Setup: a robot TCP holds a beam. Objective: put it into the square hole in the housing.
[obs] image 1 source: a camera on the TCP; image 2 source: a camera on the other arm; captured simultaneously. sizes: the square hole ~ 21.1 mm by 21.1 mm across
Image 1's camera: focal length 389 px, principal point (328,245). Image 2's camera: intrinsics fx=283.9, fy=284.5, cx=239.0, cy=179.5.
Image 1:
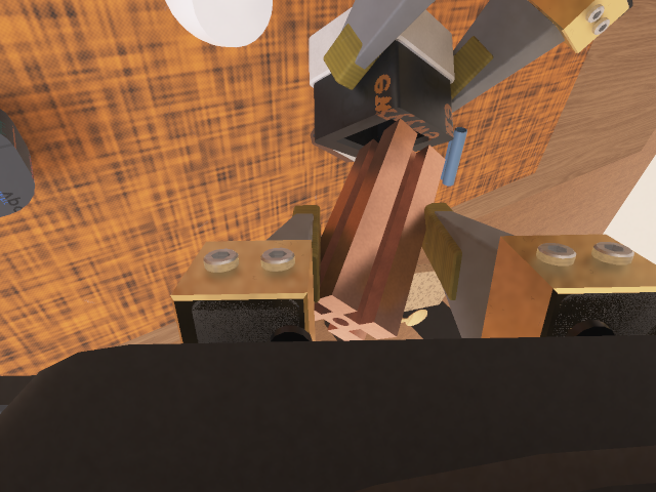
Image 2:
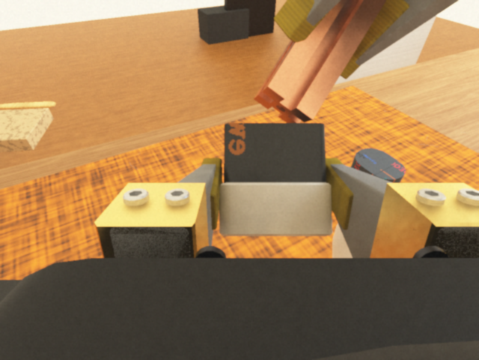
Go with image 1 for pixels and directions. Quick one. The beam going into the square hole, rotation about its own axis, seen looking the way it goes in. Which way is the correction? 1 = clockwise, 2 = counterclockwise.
1
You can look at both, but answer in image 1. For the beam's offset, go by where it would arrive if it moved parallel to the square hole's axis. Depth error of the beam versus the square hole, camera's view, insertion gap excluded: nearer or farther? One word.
nearer
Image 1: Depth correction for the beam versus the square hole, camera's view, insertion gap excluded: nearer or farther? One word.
farther
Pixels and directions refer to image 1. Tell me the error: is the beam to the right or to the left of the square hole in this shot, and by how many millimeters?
To the right, 5.5 millimeters
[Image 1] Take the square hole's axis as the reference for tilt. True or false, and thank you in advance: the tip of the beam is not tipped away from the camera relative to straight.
False
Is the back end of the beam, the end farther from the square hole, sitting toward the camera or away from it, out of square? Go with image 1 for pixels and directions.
Toward the camera
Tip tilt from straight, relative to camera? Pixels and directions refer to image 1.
28° away from the camera.
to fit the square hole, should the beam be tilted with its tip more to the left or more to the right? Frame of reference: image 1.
left
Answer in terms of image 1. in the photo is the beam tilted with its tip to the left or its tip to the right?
right
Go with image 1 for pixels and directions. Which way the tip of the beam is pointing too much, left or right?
It points too much to the right.
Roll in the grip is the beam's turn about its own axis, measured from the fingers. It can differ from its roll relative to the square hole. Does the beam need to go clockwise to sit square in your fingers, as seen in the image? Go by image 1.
No
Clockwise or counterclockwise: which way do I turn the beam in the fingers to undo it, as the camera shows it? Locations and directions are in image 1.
counterclockwise
